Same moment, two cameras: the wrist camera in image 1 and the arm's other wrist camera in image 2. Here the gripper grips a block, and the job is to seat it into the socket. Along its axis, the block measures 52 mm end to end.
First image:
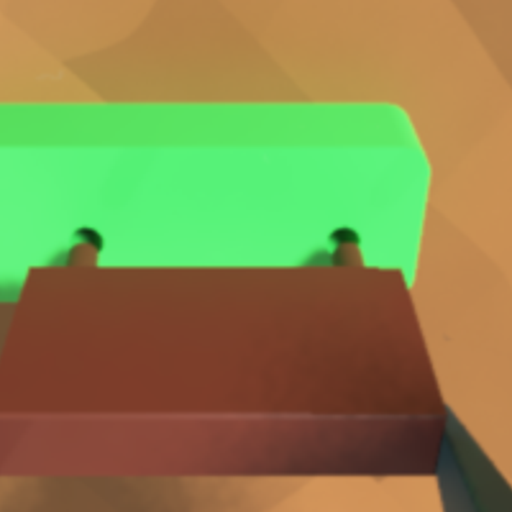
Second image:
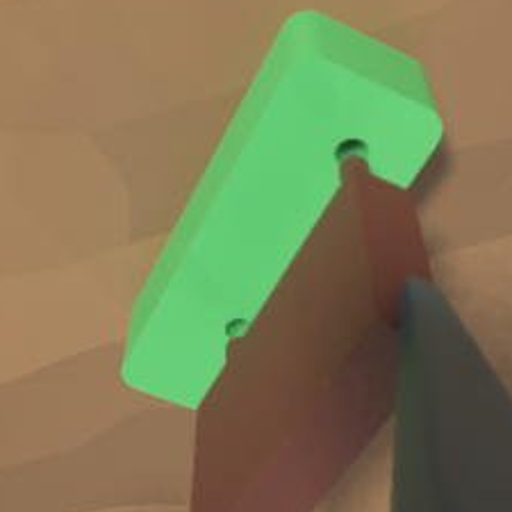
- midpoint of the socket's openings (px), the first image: x=215, y=242
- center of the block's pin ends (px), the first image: x=215, y=254
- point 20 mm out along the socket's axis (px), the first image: x=215, y=300
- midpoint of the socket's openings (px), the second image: x=291, y=248
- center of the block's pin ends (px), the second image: x=292, y=262
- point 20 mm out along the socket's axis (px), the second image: x=294, y=313
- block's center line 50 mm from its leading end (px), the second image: x=302, y=462
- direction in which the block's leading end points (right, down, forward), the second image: [0.00, -0.62, 0.79]
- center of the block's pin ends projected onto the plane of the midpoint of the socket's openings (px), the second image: x=291, y=247
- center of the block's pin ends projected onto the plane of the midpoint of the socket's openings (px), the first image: x=215, y=241

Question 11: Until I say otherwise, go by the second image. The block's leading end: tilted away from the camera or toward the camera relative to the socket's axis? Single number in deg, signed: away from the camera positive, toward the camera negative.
0

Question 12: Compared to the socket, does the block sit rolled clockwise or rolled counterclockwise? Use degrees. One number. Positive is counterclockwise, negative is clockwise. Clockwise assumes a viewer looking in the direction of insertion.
0

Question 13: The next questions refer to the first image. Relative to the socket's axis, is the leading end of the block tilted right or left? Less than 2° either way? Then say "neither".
neither
